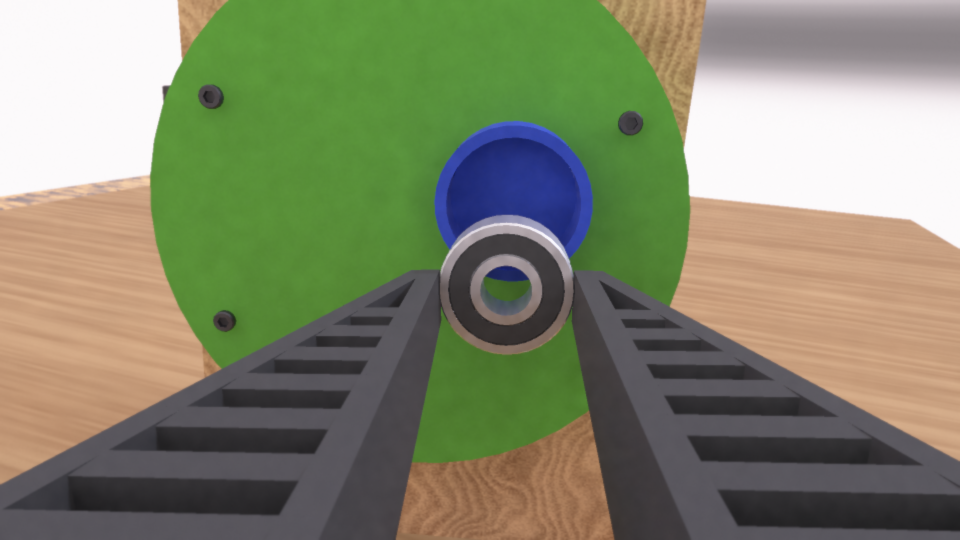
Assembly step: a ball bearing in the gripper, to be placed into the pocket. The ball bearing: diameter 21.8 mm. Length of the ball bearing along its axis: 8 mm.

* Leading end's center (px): (507, 277)
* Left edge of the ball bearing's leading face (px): (444, 276)
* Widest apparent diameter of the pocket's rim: 135 px
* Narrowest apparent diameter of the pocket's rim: 132 px
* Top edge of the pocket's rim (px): (514, 137)
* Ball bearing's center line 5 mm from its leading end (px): (506, 285)
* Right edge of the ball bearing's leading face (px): (571, 279)
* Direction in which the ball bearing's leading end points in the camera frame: [0.06, -0.24, 0.97]
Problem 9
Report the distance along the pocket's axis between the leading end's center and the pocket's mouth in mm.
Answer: Hard to tell from nearly end-on: about 0 to 2 mm. A side view would settle it.
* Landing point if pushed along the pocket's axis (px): (507, 276)
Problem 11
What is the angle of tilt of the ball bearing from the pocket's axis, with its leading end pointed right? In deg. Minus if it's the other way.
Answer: 1
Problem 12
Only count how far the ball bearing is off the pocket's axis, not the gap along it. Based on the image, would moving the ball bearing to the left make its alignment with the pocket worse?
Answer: Yes
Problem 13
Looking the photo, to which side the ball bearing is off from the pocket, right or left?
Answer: Left
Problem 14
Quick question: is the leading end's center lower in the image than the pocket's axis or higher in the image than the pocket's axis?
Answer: Lower
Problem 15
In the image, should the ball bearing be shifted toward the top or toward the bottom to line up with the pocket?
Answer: Toward the top
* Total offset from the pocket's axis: 12.3 mm
